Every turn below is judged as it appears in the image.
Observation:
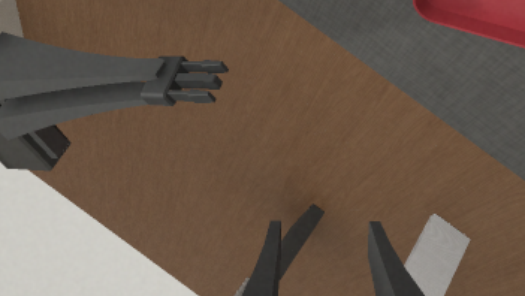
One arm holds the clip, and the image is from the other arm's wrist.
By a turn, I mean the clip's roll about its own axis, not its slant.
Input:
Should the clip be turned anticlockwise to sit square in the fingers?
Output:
No
